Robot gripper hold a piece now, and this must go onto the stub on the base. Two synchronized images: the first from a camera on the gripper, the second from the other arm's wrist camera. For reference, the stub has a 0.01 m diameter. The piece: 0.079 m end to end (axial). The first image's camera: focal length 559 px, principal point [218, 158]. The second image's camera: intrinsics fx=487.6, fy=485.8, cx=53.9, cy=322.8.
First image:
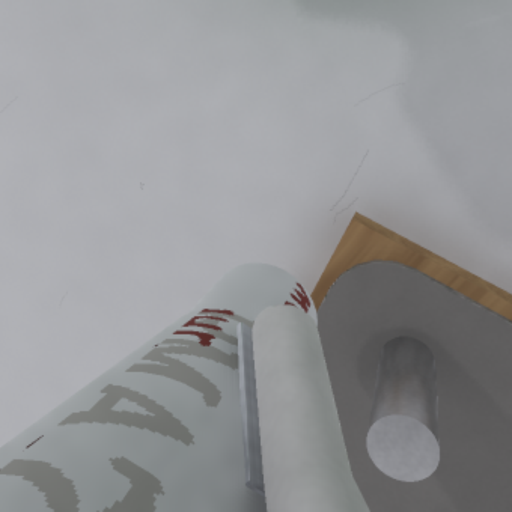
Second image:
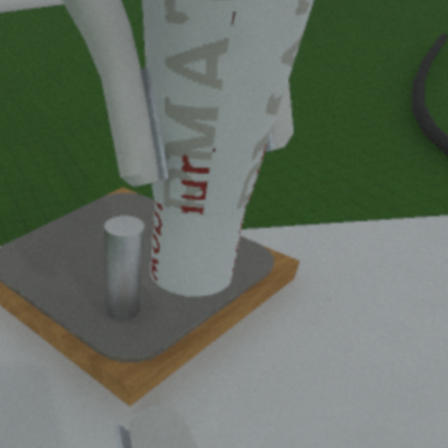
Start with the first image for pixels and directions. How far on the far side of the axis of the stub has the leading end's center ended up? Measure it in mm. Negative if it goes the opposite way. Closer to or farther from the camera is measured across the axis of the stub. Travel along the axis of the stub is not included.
-11.8
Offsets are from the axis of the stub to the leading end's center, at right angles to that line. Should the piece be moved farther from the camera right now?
Yes
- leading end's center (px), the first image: [261, 315]
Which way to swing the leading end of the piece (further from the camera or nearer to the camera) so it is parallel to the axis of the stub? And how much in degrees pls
further, 2 deg
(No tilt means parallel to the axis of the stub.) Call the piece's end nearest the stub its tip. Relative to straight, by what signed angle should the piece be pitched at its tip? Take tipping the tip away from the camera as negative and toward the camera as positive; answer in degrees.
-2°
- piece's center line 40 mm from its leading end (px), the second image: [216, 66]
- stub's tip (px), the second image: [124, 225]
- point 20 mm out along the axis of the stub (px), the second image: [126, 148]
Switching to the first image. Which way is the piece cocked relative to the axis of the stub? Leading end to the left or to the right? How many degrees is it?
left, 1 deg
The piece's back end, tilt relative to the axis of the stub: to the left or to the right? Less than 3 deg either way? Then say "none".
none
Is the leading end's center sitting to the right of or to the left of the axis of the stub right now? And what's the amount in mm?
left, 24.3 mm
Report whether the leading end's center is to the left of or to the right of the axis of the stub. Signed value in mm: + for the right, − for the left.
-24.3
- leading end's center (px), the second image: [190, 274]
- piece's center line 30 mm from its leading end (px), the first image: [185, 440]
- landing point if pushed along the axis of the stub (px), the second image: [189, 280]
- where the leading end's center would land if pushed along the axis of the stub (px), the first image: [264, 311]
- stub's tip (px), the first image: [402, 448]
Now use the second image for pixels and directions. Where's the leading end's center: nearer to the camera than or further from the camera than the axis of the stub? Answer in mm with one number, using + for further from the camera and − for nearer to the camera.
-22.0
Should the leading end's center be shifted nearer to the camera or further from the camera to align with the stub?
further
